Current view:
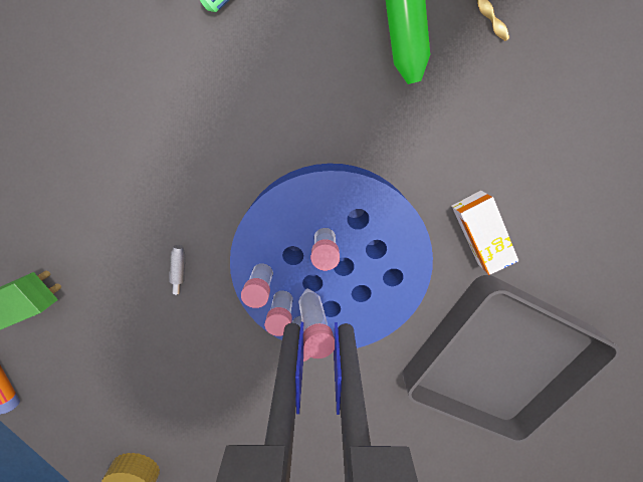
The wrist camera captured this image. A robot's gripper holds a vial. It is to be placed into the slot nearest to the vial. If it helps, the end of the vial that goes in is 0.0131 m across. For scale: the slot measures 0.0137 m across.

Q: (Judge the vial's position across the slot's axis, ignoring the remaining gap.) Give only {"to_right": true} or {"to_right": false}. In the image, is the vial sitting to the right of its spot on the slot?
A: {"to_right": false}

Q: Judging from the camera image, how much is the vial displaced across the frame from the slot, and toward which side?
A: 3 mm toward the left

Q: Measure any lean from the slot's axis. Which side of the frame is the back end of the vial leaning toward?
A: Right

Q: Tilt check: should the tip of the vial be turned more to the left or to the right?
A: right

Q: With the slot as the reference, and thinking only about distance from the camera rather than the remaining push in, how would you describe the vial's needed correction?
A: Further from the camera

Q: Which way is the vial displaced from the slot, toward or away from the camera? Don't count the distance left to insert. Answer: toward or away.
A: toward

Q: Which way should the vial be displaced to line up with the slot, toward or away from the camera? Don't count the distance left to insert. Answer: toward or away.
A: away
